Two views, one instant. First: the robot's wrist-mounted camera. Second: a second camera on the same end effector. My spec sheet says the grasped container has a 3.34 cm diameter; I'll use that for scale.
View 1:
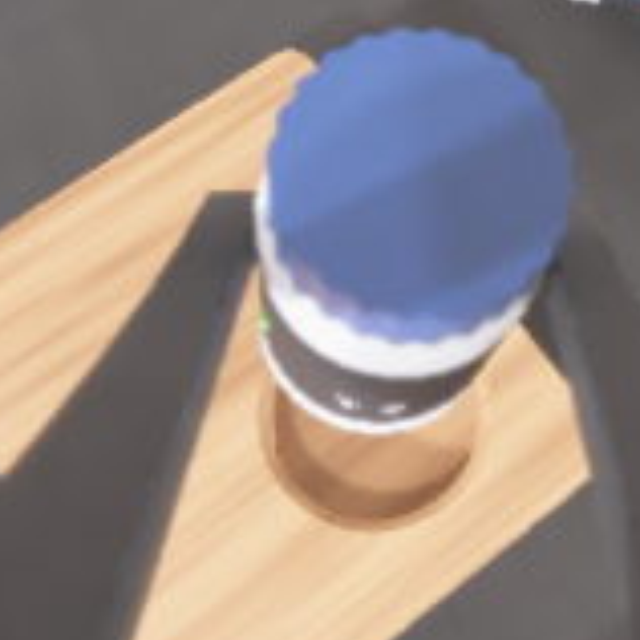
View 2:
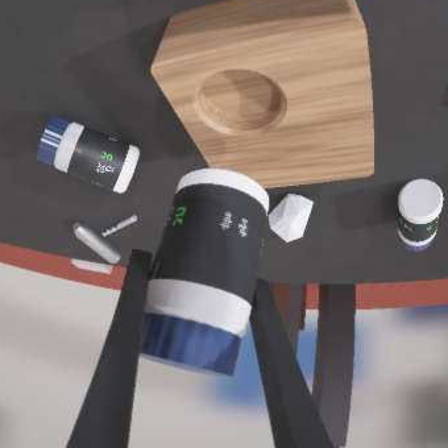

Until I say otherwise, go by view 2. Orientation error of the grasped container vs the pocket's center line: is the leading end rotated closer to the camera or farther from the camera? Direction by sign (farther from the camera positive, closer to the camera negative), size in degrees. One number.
+1
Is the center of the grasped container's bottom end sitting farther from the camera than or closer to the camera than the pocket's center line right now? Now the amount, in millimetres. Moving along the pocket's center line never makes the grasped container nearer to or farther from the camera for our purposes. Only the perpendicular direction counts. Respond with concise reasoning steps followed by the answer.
Leading end at [224, 192], pocket at [239, 105]
Gap along the axis ≈ 38.3 mm
Pushed straight in, it lands at [234, 115]
Its miss has a component of 10.2 px farther from the camera
Scale that way ≈ 1.63 px/mm
Offset = 10.2 / 1.63 = 6.3 mm
Final answer: Farther, 6.3 mm
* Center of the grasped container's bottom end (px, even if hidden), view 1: [377, 317]
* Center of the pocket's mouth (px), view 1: [375, 410]
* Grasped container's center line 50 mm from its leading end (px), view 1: [410, 208]
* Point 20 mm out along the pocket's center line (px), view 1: [375, 387]
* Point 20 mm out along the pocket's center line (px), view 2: [235, 143]
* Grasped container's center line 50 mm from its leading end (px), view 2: [190, 327]
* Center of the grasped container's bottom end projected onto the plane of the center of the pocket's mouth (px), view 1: [378, 372]
